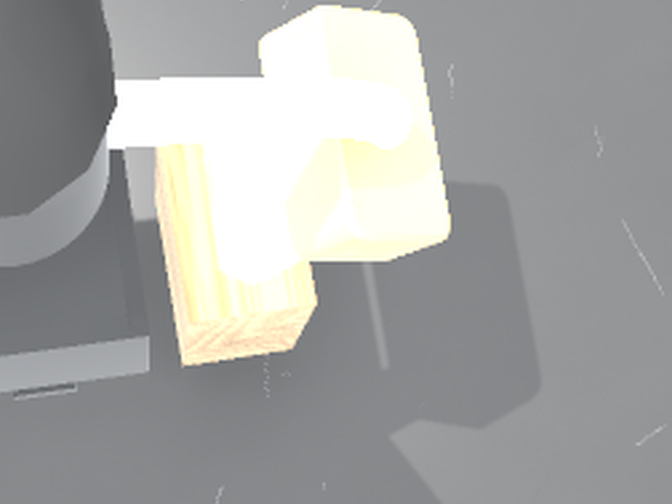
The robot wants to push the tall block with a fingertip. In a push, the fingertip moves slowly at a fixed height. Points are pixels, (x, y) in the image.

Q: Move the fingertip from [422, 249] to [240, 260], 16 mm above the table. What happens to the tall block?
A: It slides along with almost no turn.

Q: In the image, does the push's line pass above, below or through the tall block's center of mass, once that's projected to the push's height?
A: Through it

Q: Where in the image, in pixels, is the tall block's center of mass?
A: [229, 245]

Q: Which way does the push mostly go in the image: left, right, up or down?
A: left
